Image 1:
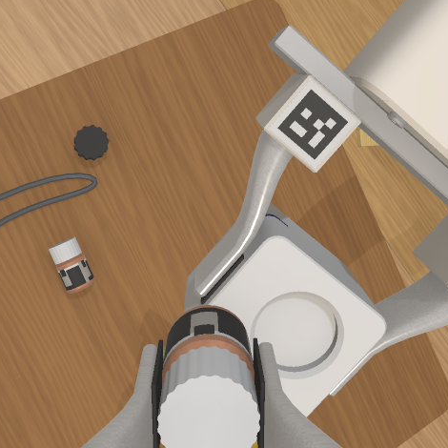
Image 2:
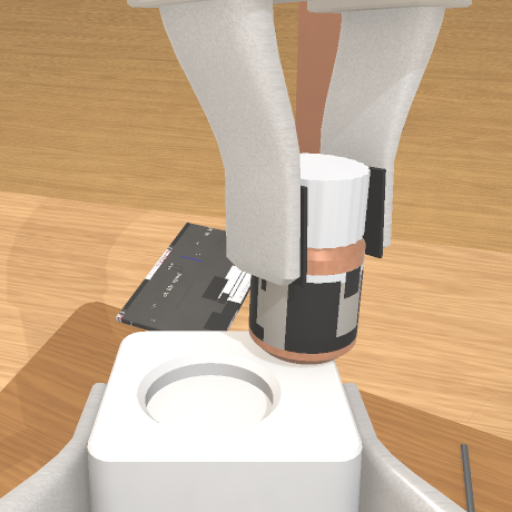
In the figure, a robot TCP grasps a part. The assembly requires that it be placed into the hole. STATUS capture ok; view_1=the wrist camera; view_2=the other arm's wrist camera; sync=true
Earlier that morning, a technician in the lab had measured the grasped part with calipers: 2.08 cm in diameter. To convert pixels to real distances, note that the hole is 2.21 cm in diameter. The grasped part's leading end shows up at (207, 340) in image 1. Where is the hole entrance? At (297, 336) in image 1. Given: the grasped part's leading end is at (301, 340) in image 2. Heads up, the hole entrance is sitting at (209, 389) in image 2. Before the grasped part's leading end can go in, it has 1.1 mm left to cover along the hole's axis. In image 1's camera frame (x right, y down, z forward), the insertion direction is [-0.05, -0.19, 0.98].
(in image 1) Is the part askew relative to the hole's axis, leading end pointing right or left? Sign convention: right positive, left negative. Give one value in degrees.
-1

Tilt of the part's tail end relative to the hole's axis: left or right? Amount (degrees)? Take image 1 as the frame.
Right, 1 degree

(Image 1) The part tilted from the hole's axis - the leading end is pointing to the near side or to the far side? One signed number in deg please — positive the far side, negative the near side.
3

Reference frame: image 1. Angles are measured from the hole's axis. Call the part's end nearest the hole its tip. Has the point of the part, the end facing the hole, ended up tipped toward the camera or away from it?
Away from it
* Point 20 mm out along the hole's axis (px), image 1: (312, 379)
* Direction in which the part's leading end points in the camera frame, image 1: [-0.05, -0.14, 0.99]
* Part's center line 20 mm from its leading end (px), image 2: (308, 245)
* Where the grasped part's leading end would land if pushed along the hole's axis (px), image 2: (301, 345)
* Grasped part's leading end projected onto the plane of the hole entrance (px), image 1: (207, 338)

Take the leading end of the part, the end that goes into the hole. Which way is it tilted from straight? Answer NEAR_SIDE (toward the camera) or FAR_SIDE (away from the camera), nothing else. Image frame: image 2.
FAR_SIDE

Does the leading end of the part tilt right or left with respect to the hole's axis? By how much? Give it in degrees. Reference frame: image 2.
Left, 2 degrees

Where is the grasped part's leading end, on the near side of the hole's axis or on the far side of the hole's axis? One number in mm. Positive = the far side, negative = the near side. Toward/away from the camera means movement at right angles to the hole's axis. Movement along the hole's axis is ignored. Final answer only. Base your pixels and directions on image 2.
16.2

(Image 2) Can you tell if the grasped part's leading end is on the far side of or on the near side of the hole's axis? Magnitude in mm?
Far side, 16.2 mm
